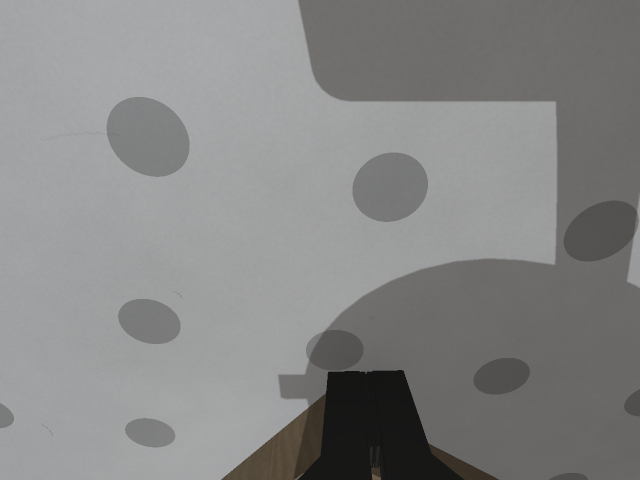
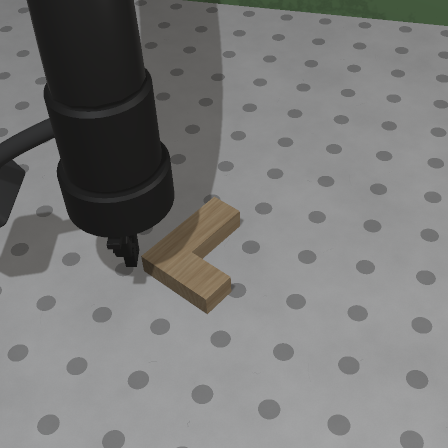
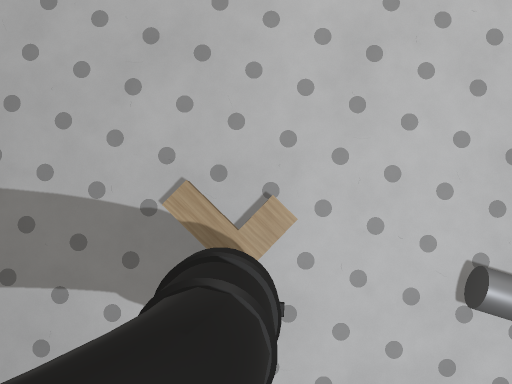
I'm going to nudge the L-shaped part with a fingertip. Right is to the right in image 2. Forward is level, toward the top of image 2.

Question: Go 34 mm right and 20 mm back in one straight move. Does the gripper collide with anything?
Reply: Yes
